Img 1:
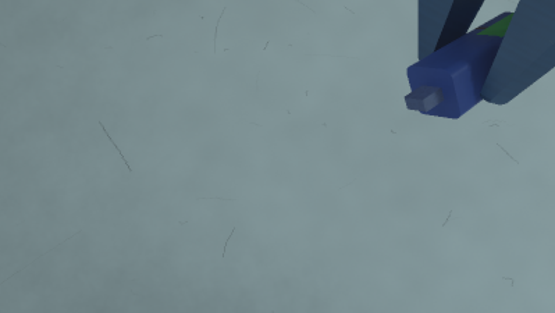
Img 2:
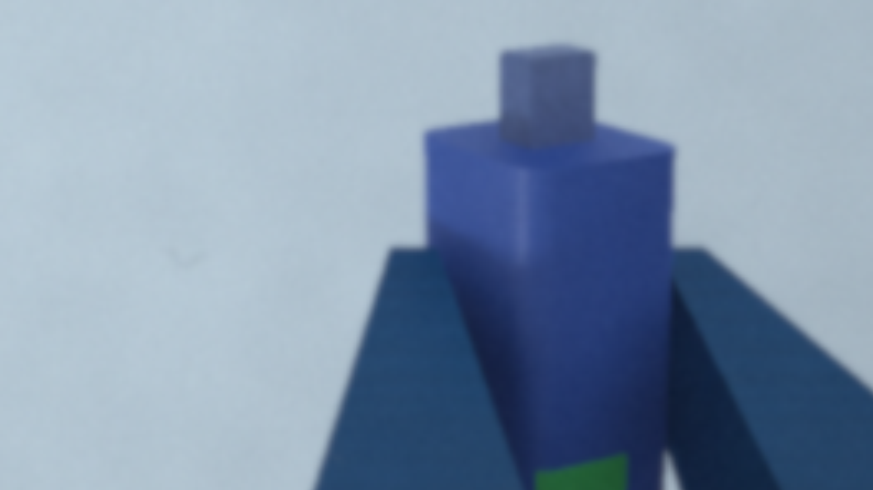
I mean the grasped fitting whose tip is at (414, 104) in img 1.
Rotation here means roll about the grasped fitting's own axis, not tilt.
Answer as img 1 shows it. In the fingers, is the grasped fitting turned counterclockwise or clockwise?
counterclockwise

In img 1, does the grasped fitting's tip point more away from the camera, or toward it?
toward

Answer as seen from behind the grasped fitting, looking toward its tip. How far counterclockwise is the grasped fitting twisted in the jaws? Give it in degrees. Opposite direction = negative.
-22.7

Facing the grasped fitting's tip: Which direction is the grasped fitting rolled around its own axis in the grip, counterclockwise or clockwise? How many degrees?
counterclockwise, 22.7°

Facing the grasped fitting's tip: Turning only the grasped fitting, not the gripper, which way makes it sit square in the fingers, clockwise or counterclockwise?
clockwise
